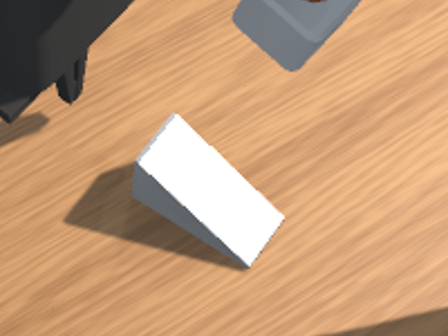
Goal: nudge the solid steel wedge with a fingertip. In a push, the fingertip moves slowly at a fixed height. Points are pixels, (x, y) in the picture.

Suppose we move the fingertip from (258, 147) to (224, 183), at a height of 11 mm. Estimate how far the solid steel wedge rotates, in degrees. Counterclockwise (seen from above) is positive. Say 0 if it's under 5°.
-12
